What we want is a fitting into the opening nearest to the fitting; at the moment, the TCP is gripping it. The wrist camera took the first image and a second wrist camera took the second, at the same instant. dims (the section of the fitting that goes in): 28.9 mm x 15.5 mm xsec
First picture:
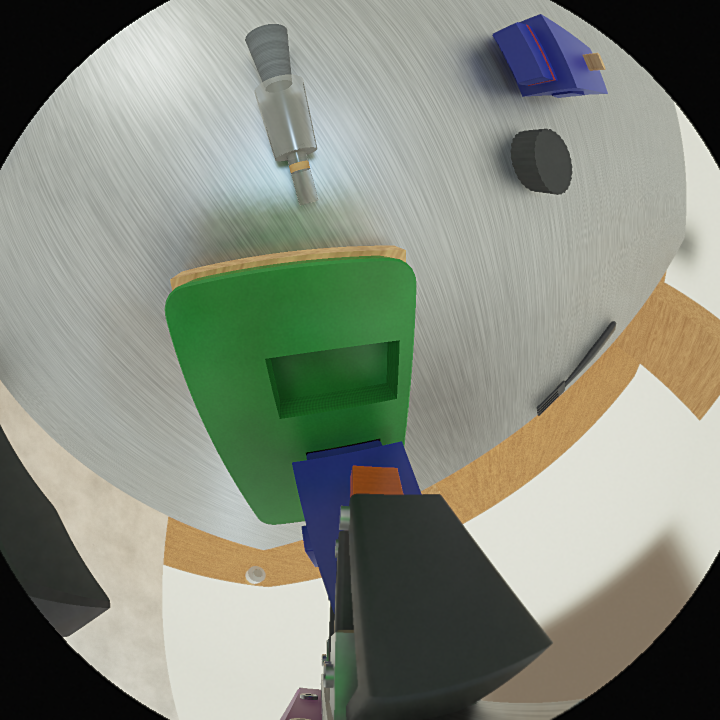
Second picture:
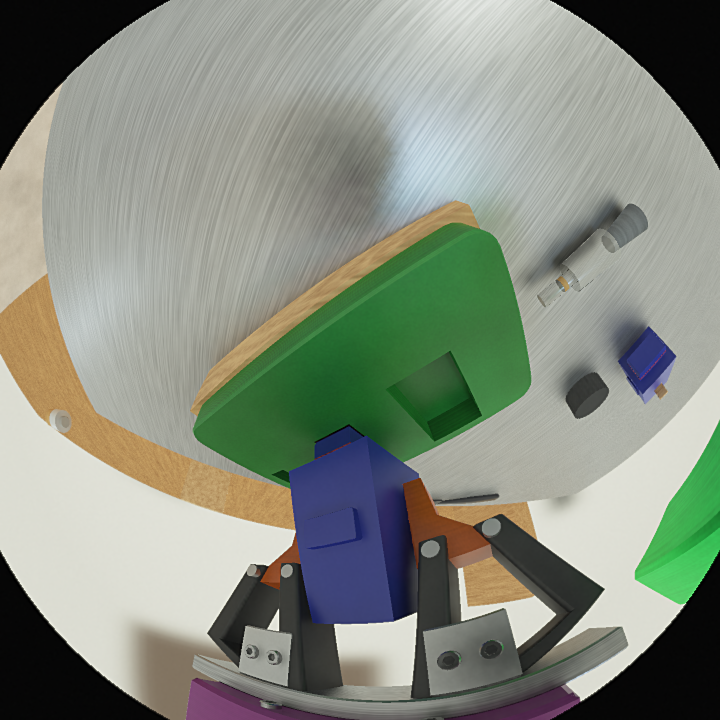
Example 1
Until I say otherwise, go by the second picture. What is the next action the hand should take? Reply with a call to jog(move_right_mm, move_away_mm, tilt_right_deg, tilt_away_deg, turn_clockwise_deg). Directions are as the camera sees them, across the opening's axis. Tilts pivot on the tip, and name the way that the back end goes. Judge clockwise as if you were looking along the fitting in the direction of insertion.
jog(0.1, 0.1, 0, 0, 0)
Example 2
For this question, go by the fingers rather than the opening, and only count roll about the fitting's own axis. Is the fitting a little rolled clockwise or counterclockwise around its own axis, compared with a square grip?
counterclockwise
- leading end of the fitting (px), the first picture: (344, 459)
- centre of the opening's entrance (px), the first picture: (345, 459)
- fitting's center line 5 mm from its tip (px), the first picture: (347, 469)
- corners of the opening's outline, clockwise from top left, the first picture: (305, 452), (380, 438), (379, 463), (312, 477)
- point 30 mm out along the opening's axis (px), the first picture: (364, 523)
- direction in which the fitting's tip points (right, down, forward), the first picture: [-0.25, -0.43, 0.87]
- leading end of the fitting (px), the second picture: (354, 450)
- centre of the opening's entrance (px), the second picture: (355, 449)
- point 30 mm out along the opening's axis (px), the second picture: (365, 523)
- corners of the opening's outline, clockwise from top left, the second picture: (313, 442), (349, 424), (391, 455), (359, 468)
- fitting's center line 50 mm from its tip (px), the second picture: (374, 581)
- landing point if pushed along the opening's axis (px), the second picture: (354, 449)
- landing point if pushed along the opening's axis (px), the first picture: (344, 459)
